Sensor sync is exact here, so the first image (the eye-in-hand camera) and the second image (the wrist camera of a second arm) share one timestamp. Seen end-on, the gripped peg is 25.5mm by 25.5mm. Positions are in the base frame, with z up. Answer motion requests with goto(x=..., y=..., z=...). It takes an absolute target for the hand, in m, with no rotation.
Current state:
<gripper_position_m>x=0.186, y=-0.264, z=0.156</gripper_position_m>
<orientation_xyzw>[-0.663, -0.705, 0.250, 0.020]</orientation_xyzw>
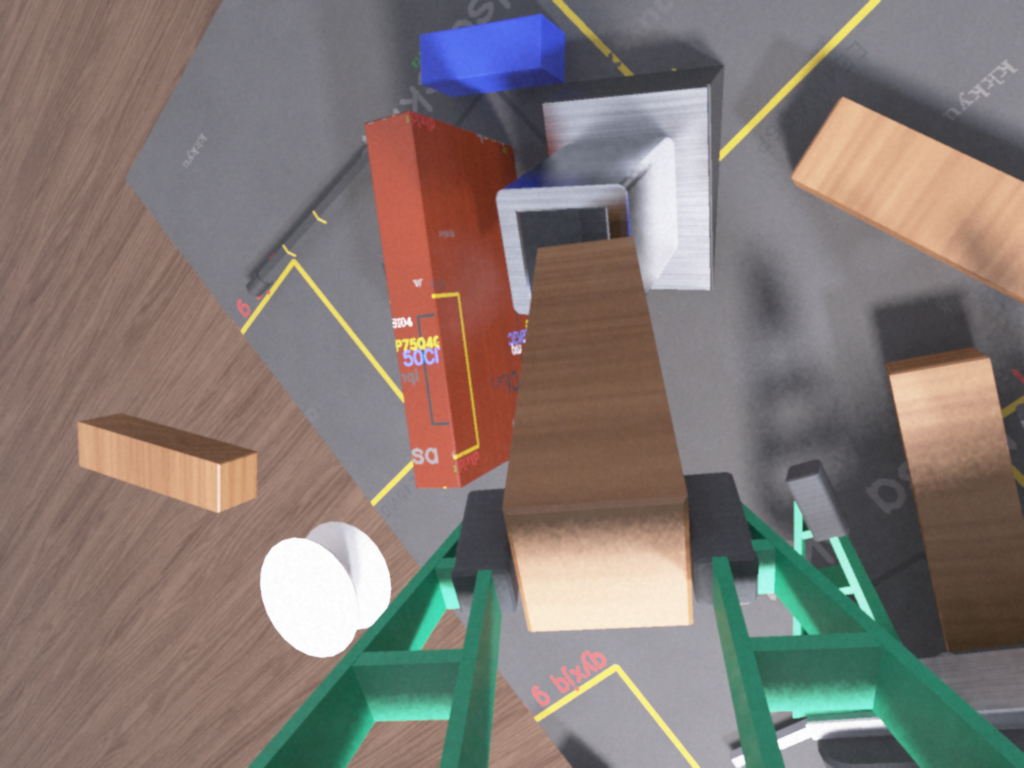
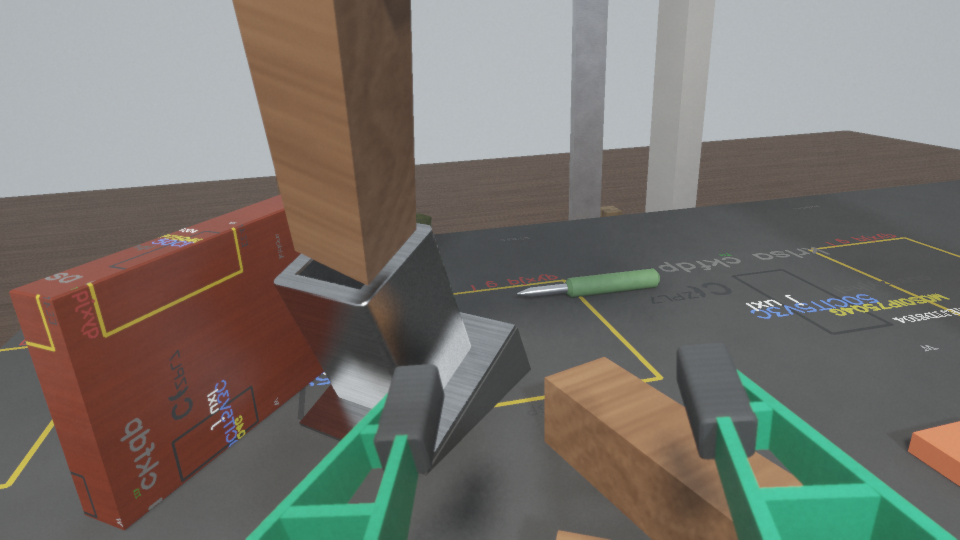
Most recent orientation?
[-0.663, -0.705, 0.250, 0.020]
